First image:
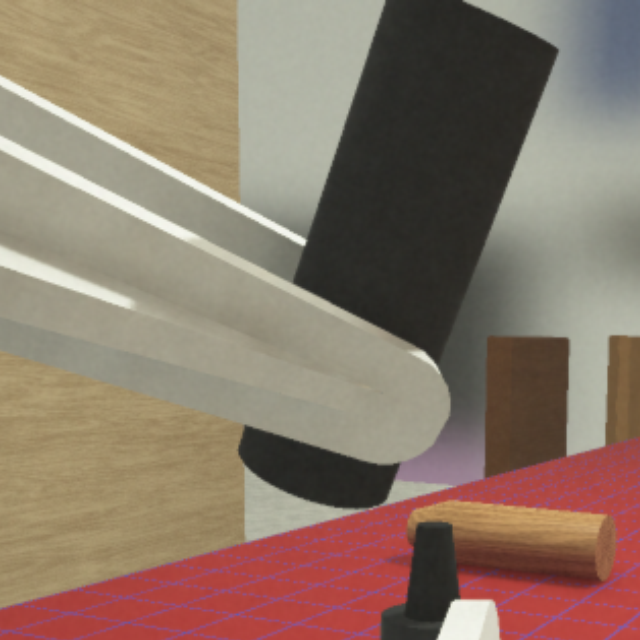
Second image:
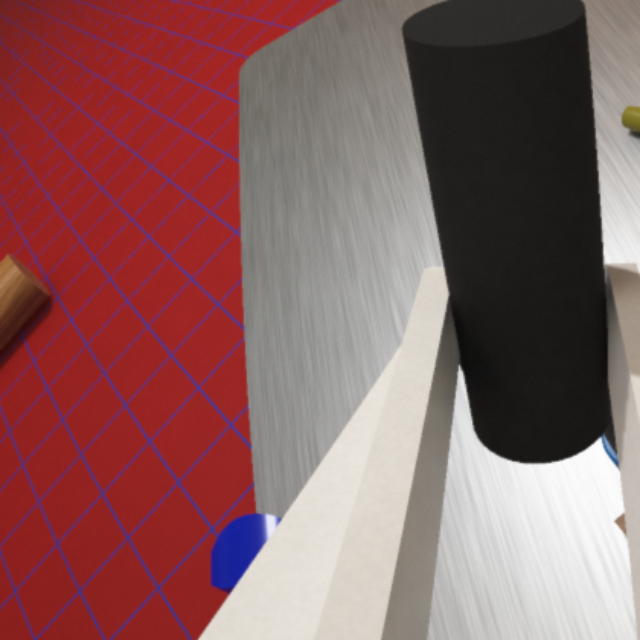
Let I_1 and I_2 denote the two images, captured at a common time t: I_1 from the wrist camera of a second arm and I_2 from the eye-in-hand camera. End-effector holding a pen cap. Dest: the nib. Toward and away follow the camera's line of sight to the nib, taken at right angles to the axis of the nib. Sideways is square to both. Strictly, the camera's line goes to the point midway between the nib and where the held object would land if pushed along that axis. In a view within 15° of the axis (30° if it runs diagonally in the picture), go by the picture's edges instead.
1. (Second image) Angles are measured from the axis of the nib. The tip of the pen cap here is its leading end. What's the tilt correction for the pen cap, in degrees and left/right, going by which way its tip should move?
22° right

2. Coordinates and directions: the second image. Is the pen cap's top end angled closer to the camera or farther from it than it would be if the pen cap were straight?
It's angled farther from the camera.

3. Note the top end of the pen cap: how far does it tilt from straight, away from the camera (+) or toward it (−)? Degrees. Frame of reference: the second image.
8°

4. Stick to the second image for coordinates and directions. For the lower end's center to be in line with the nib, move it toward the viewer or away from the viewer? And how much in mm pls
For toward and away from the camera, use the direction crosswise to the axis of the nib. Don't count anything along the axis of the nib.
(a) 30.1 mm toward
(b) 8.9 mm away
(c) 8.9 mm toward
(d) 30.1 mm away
b

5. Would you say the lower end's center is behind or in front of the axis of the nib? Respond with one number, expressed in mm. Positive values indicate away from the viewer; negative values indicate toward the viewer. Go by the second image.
-8.9

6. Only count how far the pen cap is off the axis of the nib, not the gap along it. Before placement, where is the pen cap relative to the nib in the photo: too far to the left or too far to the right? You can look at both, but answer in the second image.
It's too far to the left.

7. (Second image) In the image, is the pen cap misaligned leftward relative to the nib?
Yes

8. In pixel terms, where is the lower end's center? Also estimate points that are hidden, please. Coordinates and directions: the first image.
(314, 472)

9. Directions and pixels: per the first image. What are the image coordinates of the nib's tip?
(434, 524)

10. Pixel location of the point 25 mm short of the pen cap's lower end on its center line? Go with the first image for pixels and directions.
(383, 278)

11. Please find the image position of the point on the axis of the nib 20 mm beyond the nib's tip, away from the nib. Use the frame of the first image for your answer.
(436, 356)

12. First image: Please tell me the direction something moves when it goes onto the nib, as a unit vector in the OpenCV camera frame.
[-0.03, 0.99, 0.15]

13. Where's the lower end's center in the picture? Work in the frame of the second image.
(541, 414)

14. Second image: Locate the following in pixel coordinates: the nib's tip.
(596, 343)

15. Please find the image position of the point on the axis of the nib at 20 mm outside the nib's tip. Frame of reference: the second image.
(547, 263)

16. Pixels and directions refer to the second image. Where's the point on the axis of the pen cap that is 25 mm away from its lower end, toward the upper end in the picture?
(523, 260)

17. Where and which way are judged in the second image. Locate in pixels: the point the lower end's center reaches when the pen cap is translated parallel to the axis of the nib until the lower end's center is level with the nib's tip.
(556, 432)

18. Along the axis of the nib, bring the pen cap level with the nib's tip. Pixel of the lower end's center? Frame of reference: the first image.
(314, 518)

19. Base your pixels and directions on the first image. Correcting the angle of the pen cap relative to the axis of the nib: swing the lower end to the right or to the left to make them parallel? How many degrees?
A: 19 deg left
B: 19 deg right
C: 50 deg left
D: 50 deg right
B

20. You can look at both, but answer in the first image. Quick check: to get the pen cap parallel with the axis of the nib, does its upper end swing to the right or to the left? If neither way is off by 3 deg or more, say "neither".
Left
